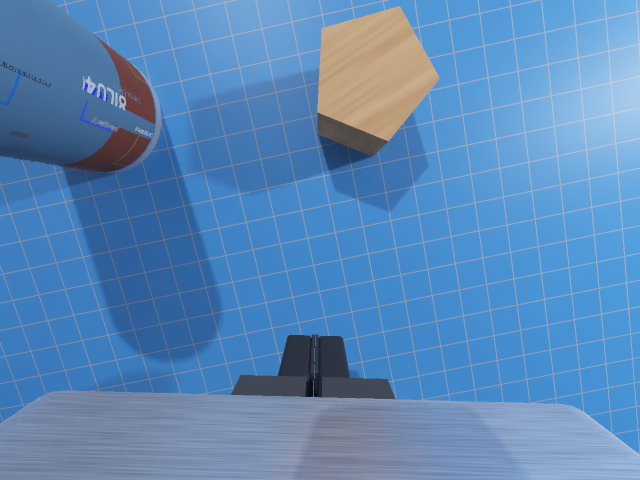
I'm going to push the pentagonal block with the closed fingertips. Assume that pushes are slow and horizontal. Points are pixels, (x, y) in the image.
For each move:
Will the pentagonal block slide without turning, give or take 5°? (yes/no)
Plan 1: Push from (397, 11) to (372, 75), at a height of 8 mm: yes
